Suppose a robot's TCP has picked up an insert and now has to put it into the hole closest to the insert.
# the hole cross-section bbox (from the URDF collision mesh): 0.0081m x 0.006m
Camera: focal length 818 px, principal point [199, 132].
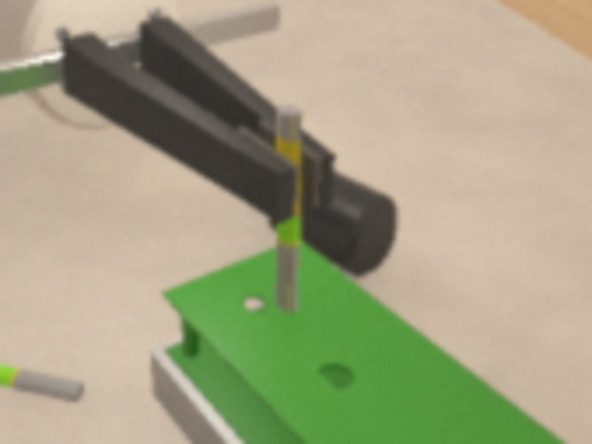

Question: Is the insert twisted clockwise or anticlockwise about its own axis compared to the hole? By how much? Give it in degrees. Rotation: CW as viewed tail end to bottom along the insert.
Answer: Can't tell exactly from this view: probably between 17° clockwise and 32° anticlockwise. A closer look or another angle would help.
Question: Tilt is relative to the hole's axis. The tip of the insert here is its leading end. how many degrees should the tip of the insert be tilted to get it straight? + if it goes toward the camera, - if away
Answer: -3°
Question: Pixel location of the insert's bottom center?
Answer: [286, 306]
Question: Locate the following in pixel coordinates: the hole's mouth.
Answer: [256, 303]
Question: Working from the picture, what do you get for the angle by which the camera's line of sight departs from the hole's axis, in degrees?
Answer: 51°
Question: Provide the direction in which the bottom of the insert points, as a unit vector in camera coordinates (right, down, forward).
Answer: [0.03, 0.91, 0.41]
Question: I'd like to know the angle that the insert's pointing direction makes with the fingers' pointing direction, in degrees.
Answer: 86°
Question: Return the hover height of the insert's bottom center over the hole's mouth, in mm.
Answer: 2.3 mm
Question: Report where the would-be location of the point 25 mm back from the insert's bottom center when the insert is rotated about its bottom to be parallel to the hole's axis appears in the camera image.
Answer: [289, 227]
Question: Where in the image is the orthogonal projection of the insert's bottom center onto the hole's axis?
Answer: [256, 296]
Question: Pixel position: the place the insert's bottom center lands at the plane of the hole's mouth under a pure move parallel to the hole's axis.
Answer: [286, 312]
